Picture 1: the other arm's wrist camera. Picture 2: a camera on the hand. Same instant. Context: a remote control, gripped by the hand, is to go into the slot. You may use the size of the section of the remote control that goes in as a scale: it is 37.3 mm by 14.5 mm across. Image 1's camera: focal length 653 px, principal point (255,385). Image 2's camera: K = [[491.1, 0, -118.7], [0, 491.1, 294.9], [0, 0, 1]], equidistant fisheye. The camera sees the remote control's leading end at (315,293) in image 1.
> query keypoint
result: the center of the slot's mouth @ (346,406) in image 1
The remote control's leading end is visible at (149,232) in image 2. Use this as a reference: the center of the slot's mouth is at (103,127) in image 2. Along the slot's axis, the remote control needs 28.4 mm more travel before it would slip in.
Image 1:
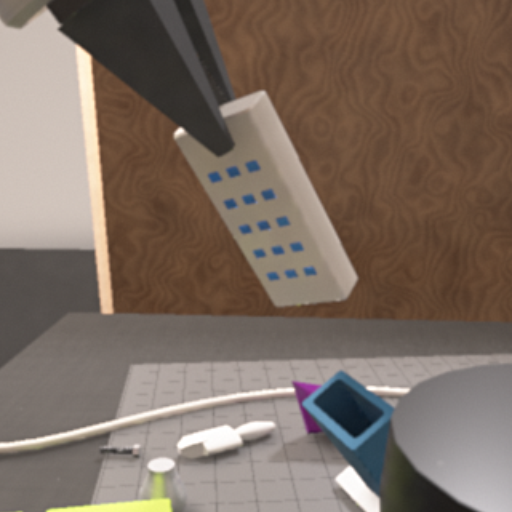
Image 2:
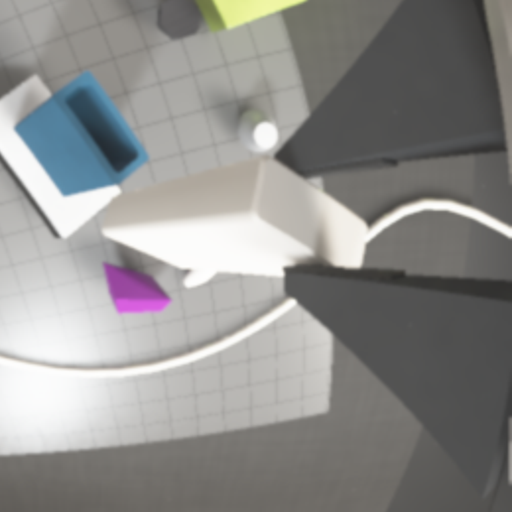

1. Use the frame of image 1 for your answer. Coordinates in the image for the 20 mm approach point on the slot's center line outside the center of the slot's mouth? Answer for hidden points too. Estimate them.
(321,373)
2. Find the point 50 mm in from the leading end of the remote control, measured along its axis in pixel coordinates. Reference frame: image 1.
(261,194)
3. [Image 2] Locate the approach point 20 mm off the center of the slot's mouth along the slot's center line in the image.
(126,115)
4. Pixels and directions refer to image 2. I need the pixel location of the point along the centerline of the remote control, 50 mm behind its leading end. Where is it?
(230,226)
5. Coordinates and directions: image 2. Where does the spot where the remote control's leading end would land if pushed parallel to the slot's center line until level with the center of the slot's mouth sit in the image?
(113,233)
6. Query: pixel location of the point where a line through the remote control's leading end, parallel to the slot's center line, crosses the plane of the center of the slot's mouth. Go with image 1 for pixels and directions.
(347,340)
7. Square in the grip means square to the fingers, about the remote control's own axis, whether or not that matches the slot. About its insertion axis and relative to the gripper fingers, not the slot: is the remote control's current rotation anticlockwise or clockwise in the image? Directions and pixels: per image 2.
clockwise
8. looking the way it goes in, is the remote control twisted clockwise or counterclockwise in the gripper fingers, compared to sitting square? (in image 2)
clockwise
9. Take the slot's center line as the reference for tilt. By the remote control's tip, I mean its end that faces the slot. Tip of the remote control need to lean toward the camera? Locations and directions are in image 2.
Yes
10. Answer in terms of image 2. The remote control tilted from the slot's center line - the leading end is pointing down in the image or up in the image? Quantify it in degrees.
Down, 2 degrees
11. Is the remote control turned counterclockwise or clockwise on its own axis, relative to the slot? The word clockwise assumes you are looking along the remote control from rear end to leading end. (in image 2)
Counterclockwise
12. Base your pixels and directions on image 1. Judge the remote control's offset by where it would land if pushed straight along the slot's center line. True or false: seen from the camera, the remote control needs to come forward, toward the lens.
True
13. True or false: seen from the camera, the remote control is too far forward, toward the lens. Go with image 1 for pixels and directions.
False
